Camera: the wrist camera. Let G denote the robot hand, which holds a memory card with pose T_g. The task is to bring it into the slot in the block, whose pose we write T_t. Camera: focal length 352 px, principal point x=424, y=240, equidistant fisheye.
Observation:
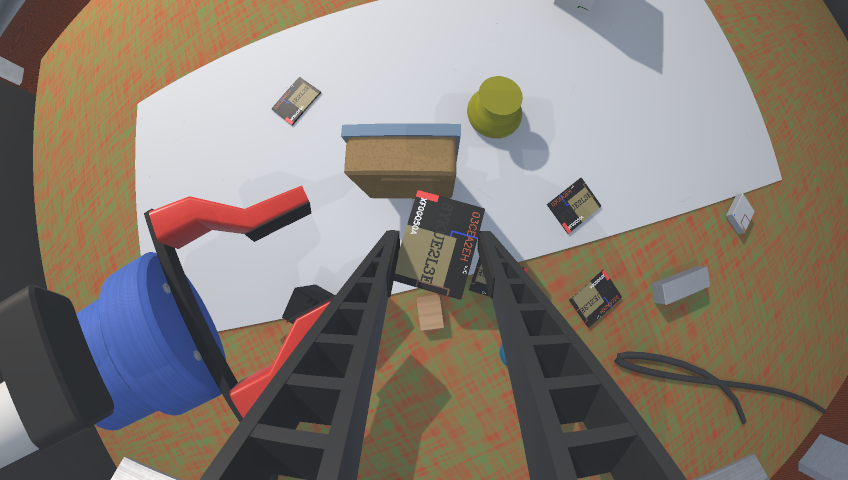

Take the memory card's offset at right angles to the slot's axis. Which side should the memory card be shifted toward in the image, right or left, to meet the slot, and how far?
Left, 16.2 mm

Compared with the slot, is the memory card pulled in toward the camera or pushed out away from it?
Pulled in

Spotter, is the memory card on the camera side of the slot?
Yes

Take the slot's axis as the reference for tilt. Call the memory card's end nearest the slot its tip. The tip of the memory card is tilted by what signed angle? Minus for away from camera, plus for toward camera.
-8°

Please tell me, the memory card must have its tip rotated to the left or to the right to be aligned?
To the left.

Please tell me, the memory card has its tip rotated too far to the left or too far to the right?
Too far to the right.
